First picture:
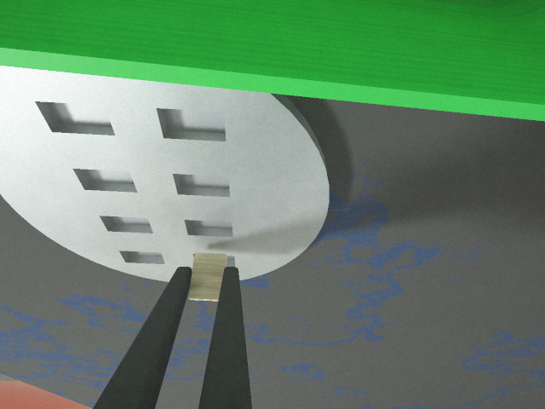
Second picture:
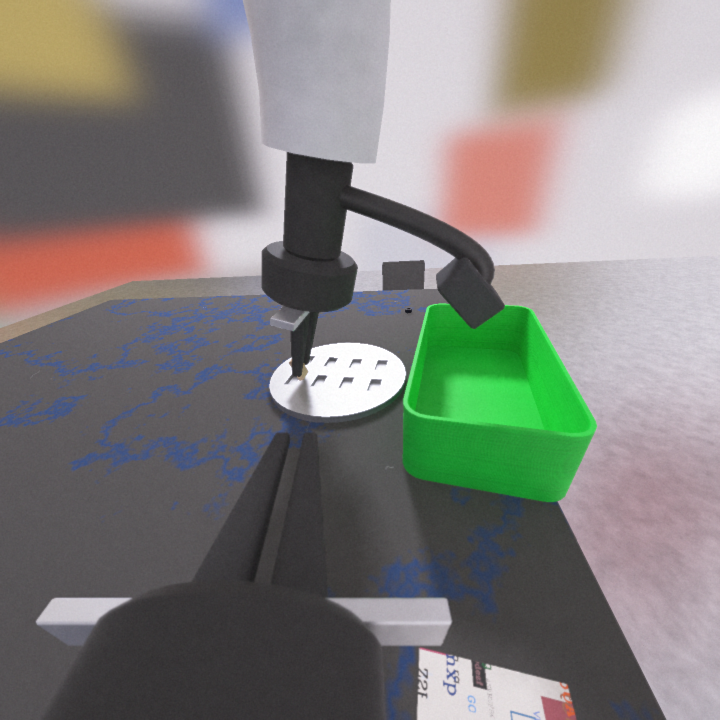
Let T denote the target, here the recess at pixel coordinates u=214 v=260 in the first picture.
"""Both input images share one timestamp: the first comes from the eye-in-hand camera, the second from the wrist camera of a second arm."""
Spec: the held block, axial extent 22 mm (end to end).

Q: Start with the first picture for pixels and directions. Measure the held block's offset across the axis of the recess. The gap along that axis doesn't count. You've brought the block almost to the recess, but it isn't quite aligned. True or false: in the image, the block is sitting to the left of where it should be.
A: True

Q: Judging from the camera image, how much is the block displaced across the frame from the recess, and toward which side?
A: 2.2 mm toward the left

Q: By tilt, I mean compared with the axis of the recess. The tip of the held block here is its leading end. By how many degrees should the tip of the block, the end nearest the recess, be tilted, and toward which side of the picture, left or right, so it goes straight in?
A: 3° to the right

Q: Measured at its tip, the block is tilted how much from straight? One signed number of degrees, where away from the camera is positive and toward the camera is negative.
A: -21°

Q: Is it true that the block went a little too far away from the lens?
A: No

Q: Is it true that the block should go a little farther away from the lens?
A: Yes

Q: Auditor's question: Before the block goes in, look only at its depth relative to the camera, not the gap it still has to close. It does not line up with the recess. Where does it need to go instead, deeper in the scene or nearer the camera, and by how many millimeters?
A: Deeper in the scene, 12.1 mm
